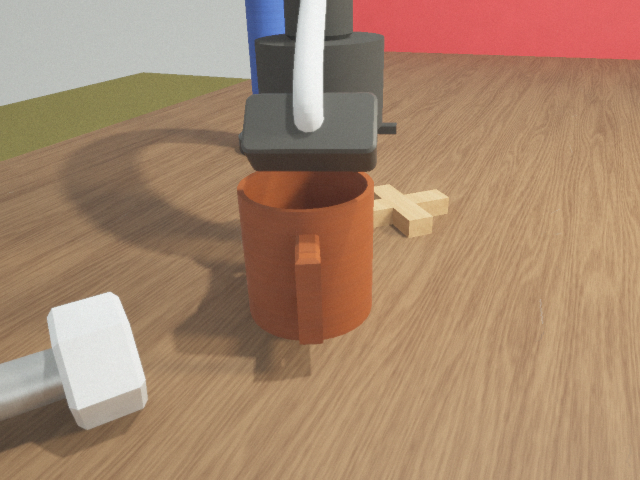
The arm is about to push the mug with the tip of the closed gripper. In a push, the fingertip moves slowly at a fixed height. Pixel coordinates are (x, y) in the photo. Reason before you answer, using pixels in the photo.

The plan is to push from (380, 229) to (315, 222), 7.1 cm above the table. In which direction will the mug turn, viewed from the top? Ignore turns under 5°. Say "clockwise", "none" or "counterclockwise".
Center of mass: (308, 260)
Looking along the push, its line passes 2.3 cm left of the center of mass.
Pushing on the left turns it clockwise.
Answer: clockwise
